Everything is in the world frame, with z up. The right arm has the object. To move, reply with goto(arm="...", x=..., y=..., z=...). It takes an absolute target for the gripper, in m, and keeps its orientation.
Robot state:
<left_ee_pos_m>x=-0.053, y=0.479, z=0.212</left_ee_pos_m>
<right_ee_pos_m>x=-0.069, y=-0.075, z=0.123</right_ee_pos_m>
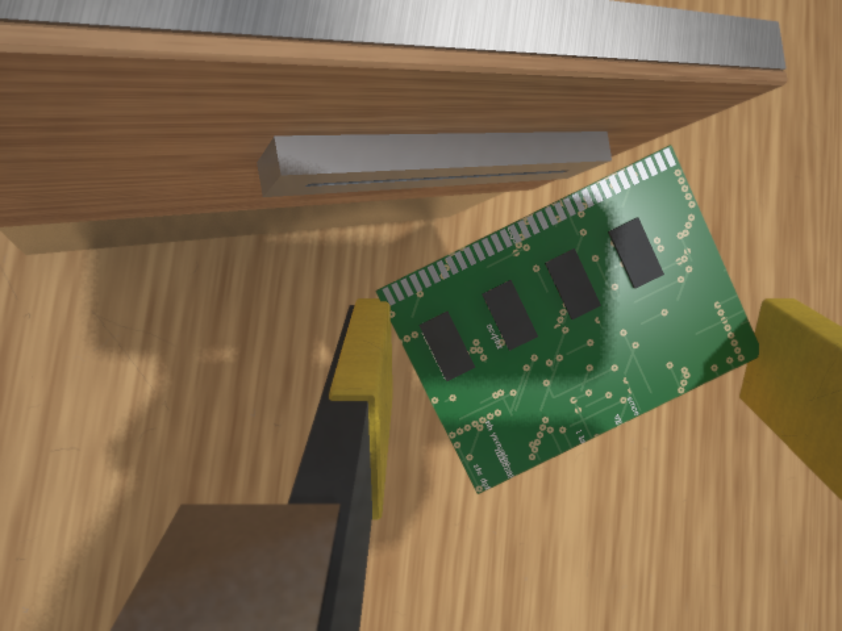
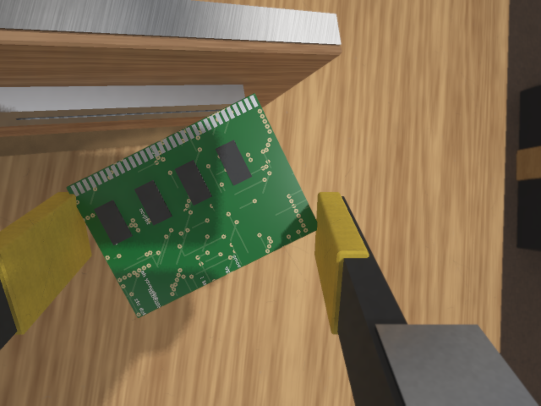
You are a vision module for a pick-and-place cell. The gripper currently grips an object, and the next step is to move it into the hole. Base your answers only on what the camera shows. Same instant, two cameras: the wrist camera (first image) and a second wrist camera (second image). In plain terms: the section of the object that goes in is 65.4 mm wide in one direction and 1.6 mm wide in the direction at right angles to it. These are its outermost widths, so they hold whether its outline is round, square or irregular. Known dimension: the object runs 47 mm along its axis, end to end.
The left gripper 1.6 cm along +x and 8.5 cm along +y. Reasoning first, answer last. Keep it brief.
Now at x=-0.053, y=0.479, z=0.212
Move by x=0.016, y=0.085, z=0.000
x: -0.053 + 0.016 = -0.037
y: 0.479 + 0.085 = 0.564
z: 0.212 + 0.000 = 0.212
So: goto(arm="left", x=-0.037, y=0.564, z=0.212)
